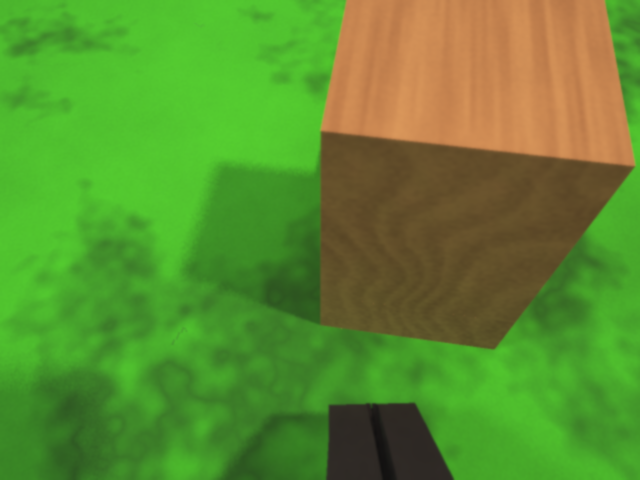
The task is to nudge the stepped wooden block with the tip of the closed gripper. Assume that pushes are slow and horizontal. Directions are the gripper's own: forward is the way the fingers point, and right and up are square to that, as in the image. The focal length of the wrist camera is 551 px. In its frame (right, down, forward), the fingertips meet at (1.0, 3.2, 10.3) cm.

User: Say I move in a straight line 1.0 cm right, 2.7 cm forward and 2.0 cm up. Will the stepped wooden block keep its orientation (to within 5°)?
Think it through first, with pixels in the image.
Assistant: The push goes from (370, 412) to (407, 256).
In the image, it goes mostly up.
The center of mass is at (431, 157). Projected to the push's height, it's at (428, 171).
The push's line passes through the center of mass.
Pushing up, through the center of mass, slides it with almost no turn.
Answer: Yes

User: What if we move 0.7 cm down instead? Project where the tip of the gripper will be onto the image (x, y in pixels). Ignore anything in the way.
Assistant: (370, 442)

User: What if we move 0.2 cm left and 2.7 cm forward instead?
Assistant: (349, 335)
